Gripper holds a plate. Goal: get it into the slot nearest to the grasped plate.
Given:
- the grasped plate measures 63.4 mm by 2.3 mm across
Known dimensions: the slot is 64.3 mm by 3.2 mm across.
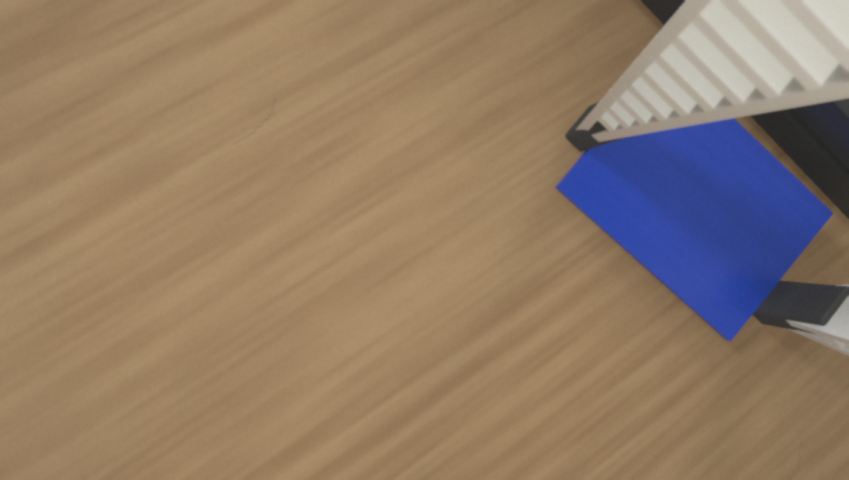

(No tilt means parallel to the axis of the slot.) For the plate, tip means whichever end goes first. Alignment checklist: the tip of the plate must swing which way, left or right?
left
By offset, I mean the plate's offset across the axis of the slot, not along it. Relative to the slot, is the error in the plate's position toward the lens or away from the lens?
Away from the lens
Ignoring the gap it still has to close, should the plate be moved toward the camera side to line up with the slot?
Yes
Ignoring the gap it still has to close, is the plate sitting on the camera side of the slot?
No
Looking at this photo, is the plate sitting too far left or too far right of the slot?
It's sitting too far left.
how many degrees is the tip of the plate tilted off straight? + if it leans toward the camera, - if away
+10°
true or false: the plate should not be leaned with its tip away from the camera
false
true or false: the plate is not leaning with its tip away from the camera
true
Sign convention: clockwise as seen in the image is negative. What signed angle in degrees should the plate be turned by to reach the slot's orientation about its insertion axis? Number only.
-2
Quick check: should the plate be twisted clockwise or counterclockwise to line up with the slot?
clockwise
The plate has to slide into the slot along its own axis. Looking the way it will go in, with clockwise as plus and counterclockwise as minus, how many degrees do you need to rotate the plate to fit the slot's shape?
+2°
